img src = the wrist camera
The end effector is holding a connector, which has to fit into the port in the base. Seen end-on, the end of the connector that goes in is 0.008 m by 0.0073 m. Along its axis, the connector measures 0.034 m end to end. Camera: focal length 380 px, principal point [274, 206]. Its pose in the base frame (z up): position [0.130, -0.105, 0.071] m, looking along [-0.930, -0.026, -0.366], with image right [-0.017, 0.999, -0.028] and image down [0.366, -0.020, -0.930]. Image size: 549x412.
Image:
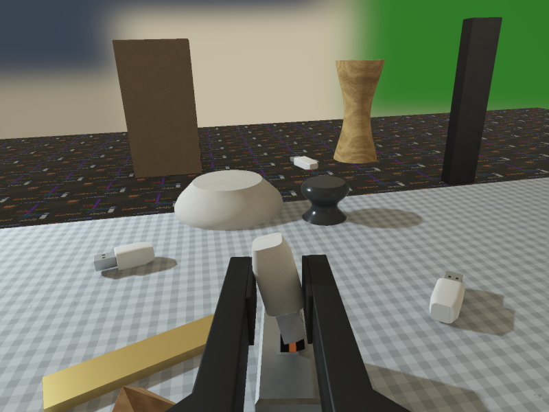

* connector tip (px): [295, 334]
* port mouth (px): [292, 342]
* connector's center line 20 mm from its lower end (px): [279, 281]
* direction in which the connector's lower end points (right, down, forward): [0.26, 0.91, 0.31]
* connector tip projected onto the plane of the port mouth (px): [295, 341]
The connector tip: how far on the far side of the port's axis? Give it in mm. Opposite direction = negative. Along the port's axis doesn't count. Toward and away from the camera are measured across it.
0.5
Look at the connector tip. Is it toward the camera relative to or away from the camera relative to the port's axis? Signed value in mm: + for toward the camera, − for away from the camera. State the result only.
-0.5
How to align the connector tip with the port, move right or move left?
left
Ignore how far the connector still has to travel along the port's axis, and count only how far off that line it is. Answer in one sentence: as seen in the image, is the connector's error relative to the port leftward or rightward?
Its error is rightward.
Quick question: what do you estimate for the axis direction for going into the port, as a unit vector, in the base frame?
[0.00, 0.00, -1.00]
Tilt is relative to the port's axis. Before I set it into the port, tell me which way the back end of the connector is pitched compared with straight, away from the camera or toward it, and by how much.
Away from the camera by 2°
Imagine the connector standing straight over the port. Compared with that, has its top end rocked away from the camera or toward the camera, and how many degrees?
Away from the camera, 2 degrees.
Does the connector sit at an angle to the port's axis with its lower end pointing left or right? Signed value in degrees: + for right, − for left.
14
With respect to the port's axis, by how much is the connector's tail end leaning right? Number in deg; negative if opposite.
-14
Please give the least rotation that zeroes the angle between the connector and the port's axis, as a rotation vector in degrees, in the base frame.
[-14, 3, 0]
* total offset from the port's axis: 1.0 mm
